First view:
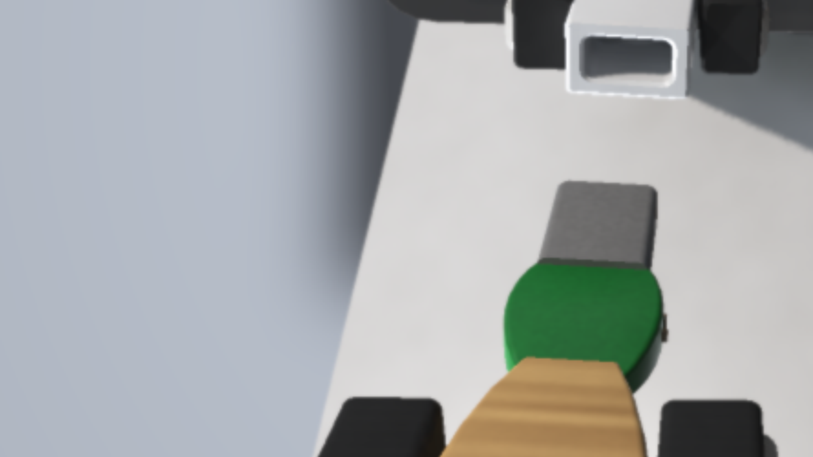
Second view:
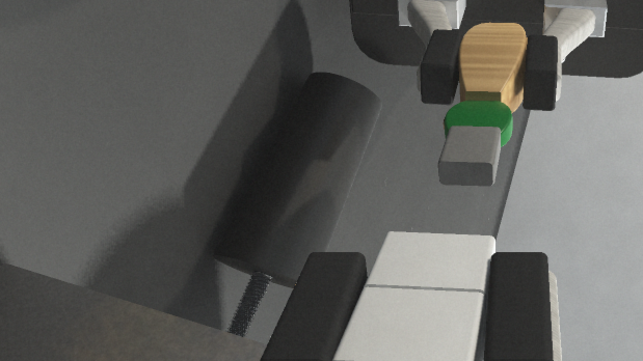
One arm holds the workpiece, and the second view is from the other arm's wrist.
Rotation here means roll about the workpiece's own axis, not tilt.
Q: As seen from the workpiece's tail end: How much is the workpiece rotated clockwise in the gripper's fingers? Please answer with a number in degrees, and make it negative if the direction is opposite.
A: 2.7
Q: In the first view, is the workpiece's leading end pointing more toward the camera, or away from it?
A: Away
